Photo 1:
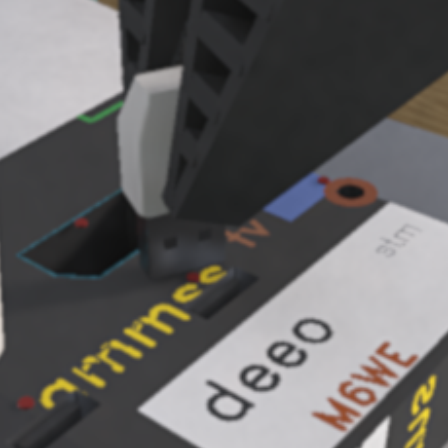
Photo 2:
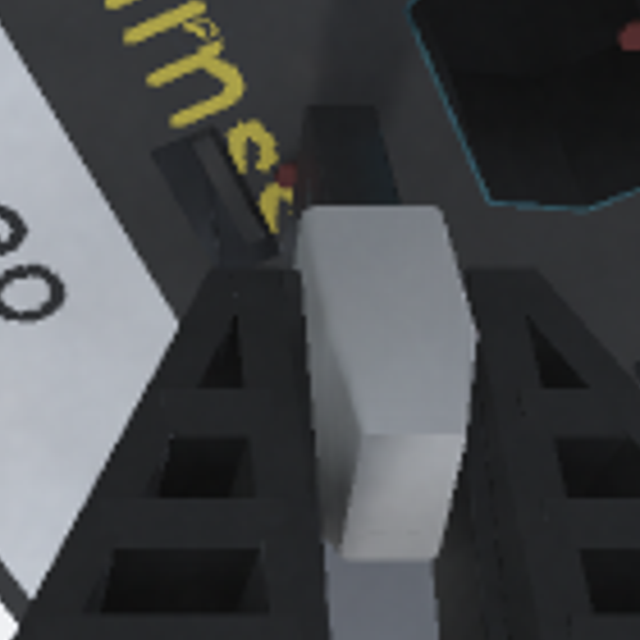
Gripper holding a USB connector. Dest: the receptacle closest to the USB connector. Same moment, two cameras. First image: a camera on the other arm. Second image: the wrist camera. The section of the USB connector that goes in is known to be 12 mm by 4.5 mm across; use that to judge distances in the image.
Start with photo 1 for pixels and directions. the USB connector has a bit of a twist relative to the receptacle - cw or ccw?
cw
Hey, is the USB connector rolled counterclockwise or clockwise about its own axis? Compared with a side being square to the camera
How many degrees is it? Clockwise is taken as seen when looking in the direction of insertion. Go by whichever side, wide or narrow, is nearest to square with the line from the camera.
counterclockwise, 21.0°
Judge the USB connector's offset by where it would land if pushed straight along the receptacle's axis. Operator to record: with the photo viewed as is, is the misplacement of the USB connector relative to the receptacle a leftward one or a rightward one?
Leftward
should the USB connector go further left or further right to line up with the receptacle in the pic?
further right
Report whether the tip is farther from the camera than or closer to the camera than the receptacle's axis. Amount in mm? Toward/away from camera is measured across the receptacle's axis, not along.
farther, 5.0 mm
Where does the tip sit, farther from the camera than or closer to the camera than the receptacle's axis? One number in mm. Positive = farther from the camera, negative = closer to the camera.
+5.0
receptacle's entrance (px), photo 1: (221, 292)
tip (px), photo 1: (182, 263)
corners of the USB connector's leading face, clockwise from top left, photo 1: (139, 264), (214, 245), (226, 261), (149, 281)
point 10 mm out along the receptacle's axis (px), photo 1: (221, 234)
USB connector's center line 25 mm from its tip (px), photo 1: (178, 107)
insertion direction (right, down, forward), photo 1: [0.05, 0.76, 0.64]
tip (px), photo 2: (327, 179)
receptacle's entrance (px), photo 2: (218, 203)
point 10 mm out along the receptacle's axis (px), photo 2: (233, 299)
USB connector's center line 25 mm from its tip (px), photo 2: (388, 444)
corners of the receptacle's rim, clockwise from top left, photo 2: (148, 151), (214, 123), (284, 253), (220, 278)
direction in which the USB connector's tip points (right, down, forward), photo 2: [0.00, -0.68, 0.73]
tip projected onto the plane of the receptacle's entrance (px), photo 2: (324, 164)
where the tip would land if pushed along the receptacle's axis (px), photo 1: (183, 271)
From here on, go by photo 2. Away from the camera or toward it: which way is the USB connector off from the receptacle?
toward
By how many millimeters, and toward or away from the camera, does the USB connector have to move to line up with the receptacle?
1.4 mm away from the camera.
